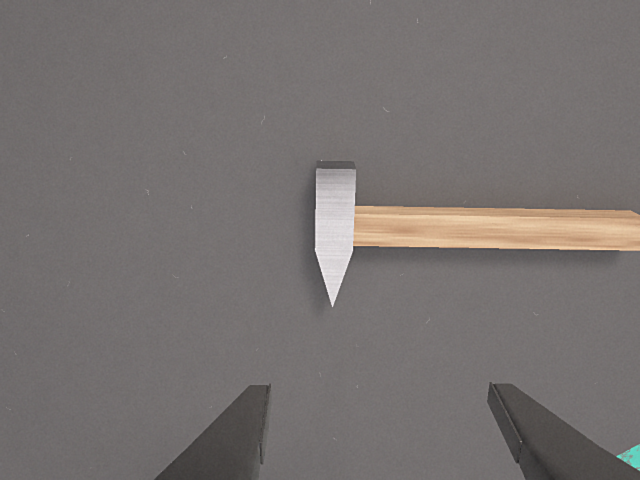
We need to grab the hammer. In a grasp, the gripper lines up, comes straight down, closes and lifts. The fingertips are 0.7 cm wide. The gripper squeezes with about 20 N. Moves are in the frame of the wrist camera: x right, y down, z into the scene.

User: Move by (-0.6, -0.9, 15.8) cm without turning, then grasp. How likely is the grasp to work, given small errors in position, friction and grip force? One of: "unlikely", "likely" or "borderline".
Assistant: borderline

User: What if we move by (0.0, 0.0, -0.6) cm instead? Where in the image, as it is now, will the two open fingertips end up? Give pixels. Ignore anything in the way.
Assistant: (270, 399) and (494, 397)

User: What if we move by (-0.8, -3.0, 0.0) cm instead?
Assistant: (245, 292) and (461, 290)
